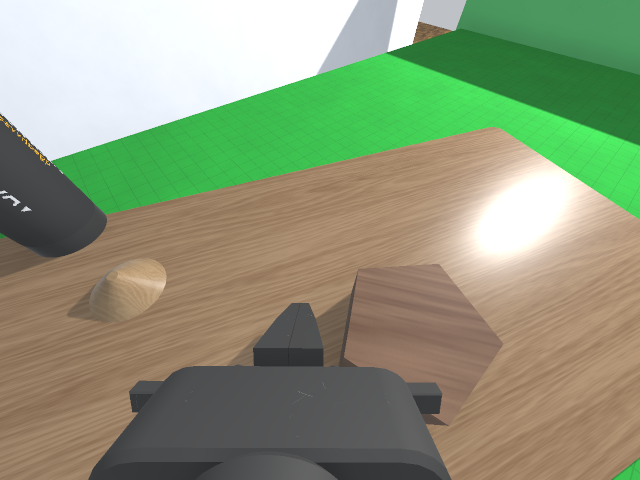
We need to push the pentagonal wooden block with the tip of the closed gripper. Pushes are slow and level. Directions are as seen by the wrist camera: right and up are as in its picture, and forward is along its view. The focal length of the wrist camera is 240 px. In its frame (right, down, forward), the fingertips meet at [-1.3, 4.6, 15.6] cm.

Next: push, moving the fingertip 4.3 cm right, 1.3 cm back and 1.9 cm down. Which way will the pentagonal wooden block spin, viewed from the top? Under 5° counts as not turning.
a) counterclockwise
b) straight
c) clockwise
a

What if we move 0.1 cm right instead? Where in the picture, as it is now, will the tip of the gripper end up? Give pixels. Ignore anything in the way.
[302, 310]

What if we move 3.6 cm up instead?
[300, 254]

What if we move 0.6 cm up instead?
[300, 300]

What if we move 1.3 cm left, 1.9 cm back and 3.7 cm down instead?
[274, 385]
